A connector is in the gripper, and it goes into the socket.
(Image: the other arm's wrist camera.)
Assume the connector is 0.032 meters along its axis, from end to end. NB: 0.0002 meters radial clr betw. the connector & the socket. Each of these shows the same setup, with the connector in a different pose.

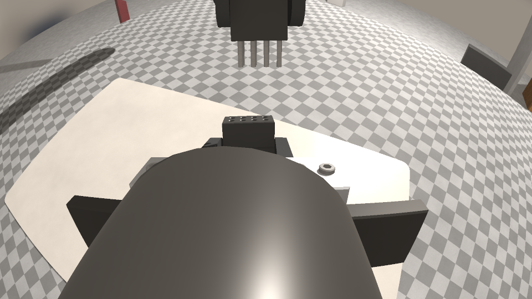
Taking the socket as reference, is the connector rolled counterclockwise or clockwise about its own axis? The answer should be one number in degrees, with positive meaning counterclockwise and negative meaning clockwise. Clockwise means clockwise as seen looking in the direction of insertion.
-7

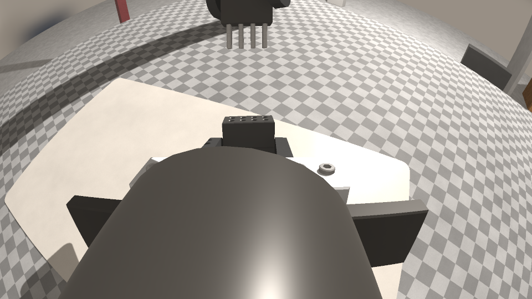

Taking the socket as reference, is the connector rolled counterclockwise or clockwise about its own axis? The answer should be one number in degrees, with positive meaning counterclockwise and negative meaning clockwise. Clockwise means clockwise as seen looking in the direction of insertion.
0

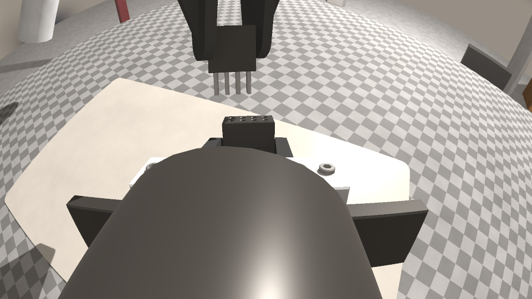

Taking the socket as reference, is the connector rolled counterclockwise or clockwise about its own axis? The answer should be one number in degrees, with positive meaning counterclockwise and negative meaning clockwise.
5

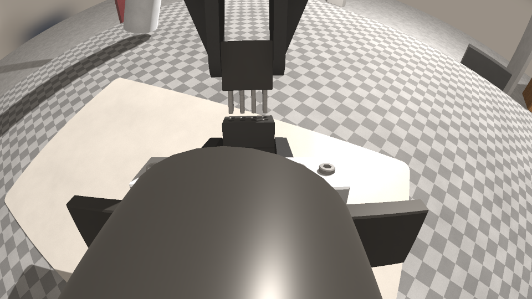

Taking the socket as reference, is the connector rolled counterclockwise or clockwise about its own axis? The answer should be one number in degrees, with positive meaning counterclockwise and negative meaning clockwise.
0

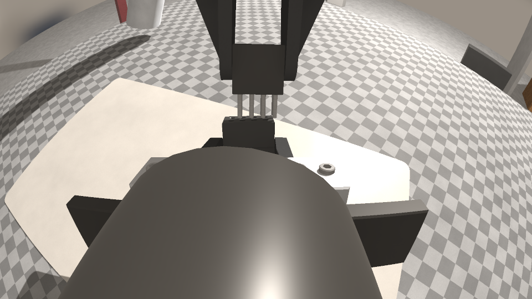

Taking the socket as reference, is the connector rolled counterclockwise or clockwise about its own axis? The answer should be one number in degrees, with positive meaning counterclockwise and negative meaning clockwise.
0

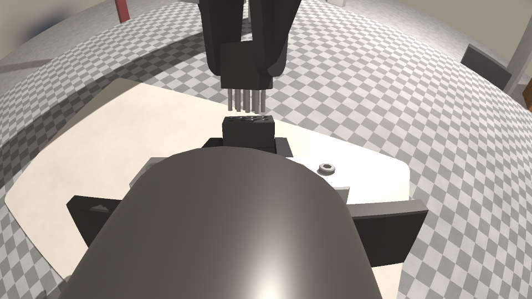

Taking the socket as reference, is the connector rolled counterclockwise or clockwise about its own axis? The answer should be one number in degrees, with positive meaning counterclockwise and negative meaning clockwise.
-36

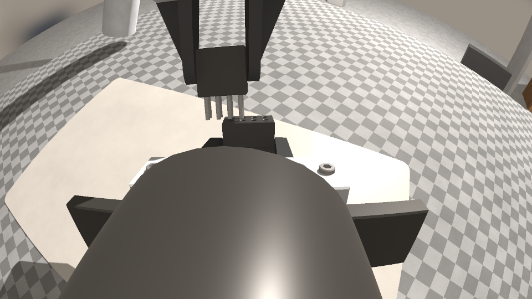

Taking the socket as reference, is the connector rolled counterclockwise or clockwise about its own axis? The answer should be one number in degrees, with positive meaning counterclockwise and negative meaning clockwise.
-2

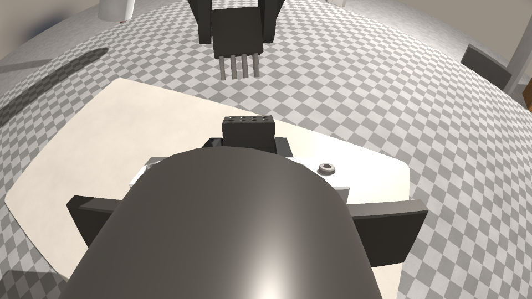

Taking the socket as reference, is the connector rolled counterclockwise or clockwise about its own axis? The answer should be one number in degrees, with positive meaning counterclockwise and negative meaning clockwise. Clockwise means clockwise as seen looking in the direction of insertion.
7
